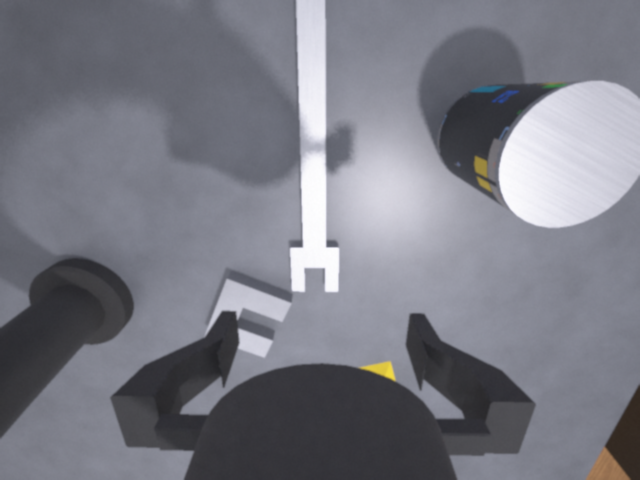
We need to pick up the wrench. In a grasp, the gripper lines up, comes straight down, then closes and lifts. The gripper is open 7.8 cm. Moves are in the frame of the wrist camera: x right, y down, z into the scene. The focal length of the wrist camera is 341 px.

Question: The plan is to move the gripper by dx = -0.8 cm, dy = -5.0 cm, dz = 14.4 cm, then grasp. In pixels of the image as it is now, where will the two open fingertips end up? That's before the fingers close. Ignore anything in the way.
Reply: (267, 228) and (356, 229)

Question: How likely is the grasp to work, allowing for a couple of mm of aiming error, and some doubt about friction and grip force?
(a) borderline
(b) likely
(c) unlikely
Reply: a

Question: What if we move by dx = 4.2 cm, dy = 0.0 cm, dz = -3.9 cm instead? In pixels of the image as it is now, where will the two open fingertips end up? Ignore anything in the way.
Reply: (331, 355) and (556, 358)

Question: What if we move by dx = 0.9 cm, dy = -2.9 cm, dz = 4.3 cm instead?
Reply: (270, 259) and (403, 261)

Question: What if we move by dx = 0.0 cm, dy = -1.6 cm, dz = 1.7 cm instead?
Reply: (246, 287) and (398, 289)

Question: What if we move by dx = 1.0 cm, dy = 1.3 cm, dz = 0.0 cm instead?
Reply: (260, 354) and (429, 356)

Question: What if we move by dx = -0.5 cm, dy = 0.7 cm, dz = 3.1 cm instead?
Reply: (242, 326) and (383, 328)

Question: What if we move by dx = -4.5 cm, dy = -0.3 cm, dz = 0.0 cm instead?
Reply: (141, 319) and (310, 321)

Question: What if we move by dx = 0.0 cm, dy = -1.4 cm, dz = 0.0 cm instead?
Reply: (238, 296) and (407, 299)
